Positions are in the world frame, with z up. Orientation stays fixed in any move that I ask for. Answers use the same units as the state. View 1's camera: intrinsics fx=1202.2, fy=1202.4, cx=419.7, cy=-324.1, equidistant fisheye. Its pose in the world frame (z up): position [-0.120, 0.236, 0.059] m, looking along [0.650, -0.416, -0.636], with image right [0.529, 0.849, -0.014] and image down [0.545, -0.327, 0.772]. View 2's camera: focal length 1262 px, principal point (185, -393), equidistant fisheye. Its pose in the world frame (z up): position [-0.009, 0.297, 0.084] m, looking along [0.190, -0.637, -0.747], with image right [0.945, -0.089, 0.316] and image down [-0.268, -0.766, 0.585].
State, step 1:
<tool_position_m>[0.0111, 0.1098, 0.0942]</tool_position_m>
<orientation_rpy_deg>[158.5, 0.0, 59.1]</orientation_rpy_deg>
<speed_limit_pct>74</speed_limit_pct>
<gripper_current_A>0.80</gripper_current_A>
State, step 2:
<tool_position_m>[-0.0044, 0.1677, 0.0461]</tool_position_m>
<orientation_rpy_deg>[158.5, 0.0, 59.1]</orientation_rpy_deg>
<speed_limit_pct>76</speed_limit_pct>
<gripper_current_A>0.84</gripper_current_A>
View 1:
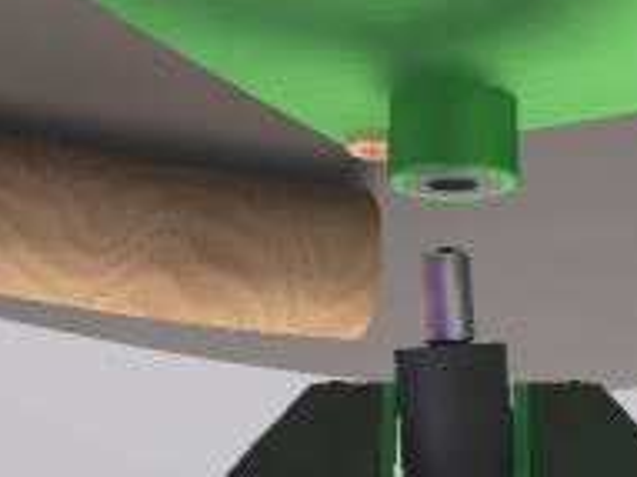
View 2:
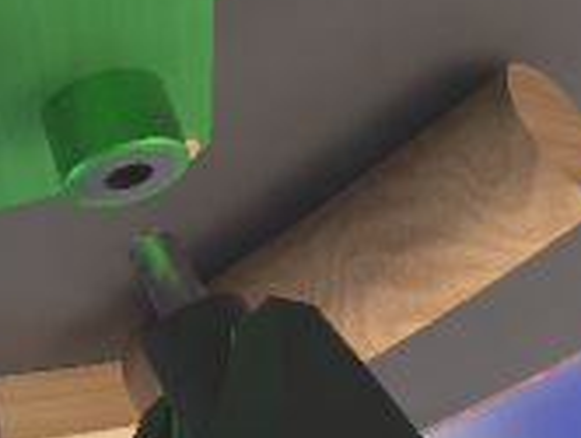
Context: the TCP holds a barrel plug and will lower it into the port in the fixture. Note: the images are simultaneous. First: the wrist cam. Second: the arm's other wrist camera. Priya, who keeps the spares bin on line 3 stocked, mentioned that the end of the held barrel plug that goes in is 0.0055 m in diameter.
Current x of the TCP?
-0.0044 m
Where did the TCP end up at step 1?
[0.0111, 0.1098, 0.0942]
